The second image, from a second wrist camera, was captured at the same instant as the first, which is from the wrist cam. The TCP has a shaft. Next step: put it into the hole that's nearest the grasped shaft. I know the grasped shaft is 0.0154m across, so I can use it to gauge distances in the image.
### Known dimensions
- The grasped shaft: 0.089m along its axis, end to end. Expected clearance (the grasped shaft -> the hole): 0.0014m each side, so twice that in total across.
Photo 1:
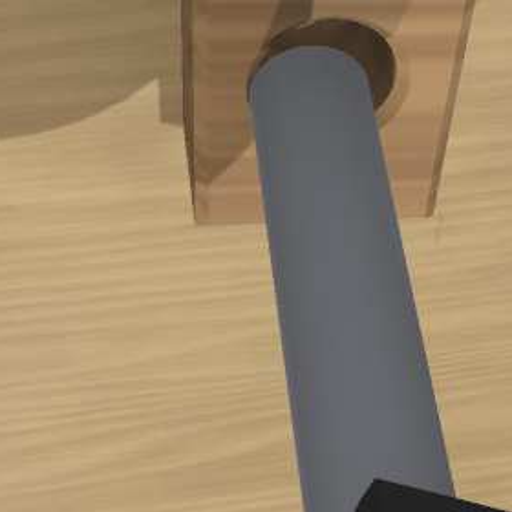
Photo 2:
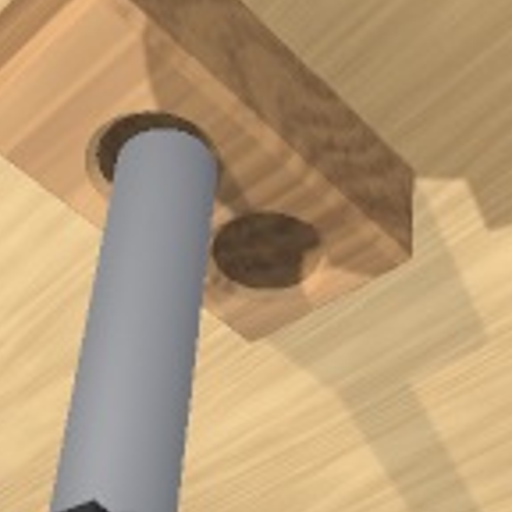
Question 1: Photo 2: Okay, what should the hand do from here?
Move the shaft 2.0 mm left and 2.1 mm farther from the camera. Then guide it straight in.
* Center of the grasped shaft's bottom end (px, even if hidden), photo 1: (307, 84)
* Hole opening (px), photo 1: (329, 85)
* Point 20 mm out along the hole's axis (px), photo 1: (352, 195)
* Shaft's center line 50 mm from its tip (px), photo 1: (361, 394)
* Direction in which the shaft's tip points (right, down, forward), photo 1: [-0.15, -0.82, 0.56]
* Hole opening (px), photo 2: (153, 168)
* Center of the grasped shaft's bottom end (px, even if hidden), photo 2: (168, 161)
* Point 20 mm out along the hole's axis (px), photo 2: (135, 263)
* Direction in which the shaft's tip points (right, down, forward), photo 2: [0.14, -0.83, 0.54]
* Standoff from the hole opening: 0.3 mm
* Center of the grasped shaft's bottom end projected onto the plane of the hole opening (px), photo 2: (168, 160)
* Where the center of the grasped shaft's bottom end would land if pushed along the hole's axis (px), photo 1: (307, 83)
